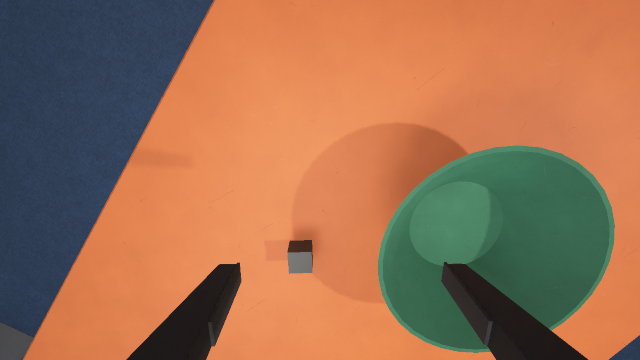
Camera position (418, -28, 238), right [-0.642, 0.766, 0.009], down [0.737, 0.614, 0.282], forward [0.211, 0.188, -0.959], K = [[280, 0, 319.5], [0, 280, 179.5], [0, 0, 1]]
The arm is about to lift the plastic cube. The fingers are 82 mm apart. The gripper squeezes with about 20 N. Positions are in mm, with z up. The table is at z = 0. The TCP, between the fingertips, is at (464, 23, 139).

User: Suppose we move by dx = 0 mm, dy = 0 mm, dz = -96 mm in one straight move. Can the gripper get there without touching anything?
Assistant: No.

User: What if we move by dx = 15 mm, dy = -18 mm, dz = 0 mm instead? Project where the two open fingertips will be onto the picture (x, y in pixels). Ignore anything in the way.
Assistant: (182, 272) and (384, 271)
